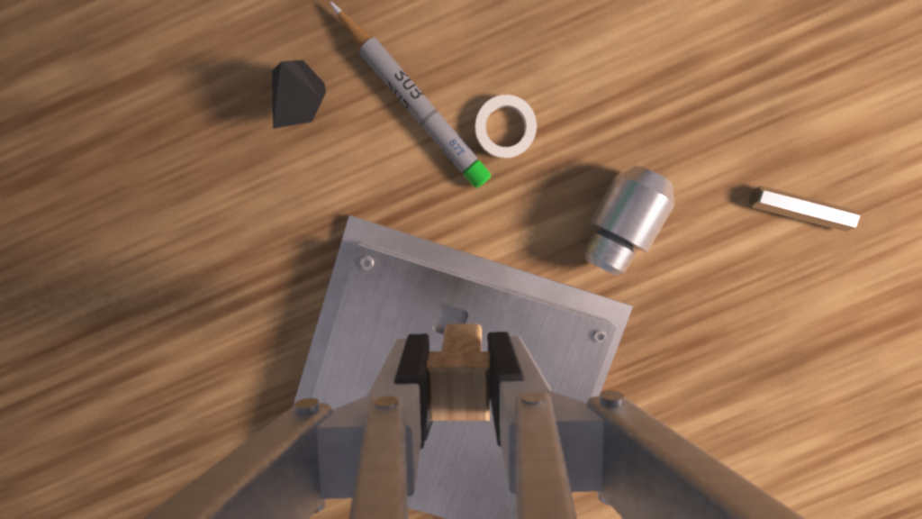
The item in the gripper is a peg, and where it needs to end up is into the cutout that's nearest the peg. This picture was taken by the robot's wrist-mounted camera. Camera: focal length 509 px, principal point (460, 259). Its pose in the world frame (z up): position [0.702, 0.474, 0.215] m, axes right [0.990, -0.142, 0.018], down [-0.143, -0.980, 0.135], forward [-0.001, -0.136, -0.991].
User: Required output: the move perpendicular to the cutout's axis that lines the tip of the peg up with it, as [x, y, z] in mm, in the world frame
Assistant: [-4.8, -3.6, 0.0]
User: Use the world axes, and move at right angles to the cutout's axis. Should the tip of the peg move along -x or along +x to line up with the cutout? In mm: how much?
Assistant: 4.8 mm -x
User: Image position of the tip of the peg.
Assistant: (463, 340)
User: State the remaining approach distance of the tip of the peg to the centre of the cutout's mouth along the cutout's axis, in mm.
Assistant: Can't tell exactly from nearly end-on: probably 31 to 53 mm. A look from the side would settle it.
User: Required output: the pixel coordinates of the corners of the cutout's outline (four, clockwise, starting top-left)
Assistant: (440, 302), (469, 311), (460, 339), (431, 330)
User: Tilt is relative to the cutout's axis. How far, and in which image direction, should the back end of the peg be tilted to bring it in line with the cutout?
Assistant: 3.7° to the right
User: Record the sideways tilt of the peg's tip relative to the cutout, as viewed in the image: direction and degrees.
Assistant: Right, 3.7°
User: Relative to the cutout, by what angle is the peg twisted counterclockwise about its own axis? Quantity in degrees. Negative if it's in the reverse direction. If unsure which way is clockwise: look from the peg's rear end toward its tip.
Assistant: 19.2
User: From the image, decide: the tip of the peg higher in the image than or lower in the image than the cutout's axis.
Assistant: Higher
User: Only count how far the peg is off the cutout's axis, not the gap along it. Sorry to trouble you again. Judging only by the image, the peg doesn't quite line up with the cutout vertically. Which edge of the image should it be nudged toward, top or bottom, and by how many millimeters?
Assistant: Bottom, 4.3 mm
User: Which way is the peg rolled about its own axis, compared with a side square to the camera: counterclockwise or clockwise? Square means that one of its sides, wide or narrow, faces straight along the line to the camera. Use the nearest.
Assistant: Counterclockwise
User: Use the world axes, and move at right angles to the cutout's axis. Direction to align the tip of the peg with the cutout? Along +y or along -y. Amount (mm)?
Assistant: 3.6 mm -y
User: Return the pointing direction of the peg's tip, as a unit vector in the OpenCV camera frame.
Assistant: [0.05, -0.31, 0.95]
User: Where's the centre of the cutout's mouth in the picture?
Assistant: (450, 321)
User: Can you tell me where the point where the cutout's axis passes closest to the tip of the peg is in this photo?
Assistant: (450, 353)
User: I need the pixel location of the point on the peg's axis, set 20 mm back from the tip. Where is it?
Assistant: (460, 373)
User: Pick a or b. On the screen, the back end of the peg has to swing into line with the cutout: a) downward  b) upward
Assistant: b
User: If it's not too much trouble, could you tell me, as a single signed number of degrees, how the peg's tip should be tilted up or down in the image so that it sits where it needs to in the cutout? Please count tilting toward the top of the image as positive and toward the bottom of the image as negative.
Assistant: -10.3°
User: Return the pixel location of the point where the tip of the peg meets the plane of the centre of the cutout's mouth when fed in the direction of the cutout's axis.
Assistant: (461, 310)
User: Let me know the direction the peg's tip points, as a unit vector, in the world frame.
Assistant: [0.09, 0.17, -0.98]
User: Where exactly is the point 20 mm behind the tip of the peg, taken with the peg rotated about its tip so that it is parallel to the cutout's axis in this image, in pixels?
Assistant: (465, 361)
